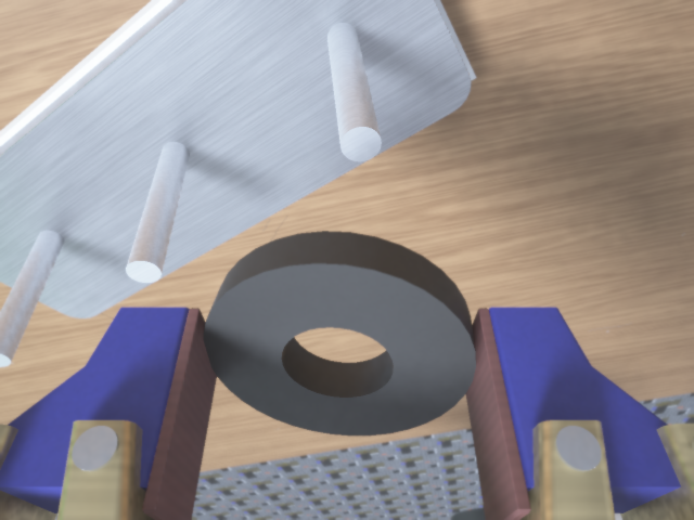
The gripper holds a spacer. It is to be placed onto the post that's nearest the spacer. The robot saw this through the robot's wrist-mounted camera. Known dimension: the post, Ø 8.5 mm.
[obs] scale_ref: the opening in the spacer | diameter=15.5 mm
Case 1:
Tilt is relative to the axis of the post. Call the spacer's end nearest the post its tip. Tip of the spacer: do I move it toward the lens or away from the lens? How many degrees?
Toward the lens, 7.5°
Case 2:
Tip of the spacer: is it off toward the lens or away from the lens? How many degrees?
Away from the lens, 7.5°
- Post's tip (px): (361, 144)
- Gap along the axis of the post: 43.5 mm
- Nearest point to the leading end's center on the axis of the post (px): (390, 316)
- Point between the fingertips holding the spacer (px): (339, 332)
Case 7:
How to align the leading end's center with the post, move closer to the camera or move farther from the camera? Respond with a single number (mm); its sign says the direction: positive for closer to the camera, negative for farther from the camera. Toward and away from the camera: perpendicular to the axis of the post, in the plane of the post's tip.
1.9
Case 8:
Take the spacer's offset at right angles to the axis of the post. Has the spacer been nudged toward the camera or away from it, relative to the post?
Away from it
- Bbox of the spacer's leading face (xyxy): [217, 229, 470, 401]
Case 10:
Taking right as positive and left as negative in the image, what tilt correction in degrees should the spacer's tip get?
-9.5°
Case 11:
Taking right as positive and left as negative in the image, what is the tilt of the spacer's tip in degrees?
9.5°
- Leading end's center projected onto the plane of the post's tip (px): (326, 156)
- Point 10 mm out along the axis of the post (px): (366, 174)
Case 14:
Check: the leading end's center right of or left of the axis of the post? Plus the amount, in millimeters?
7.3 mm left
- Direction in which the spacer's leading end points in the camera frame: [0.10, -0.65, 0.75]
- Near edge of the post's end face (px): (359, 126)
